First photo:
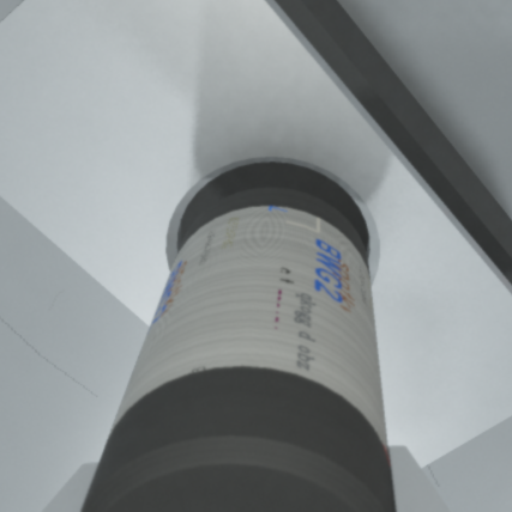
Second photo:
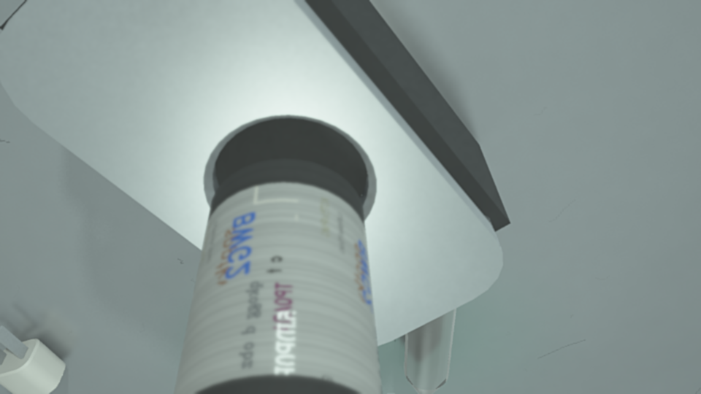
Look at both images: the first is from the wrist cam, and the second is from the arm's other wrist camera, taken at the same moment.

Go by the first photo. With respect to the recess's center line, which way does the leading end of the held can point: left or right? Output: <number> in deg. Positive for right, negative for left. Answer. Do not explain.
1
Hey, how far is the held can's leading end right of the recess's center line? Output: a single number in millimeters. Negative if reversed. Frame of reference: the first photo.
0
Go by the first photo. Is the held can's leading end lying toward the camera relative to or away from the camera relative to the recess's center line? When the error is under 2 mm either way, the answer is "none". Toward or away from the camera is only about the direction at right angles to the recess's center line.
none
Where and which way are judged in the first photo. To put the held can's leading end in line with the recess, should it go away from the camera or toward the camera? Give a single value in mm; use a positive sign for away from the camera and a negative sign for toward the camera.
1
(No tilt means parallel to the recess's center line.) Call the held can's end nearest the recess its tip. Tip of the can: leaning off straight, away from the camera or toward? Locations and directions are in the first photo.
Away
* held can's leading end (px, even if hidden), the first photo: (274, 270)
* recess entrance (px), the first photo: (273, 253)
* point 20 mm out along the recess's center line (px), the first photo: (268, 310)
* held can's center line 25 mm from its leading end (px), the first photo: (264, 343)
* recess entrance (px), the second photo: (291, 190)
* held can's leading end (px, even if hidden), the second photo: (287, 213)
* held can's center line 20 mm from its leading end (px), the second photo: (285, 274)
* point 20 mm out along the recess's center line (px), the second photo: (287, 242)
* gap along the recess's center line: 8 mm
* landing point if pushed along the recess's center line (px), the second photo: (289, 194)
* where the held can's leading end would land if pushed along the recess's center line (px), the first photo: (276, 248)
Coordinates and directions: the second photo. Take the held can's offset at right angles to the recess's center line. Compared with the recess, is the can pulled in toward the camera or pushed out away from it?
Pushed out
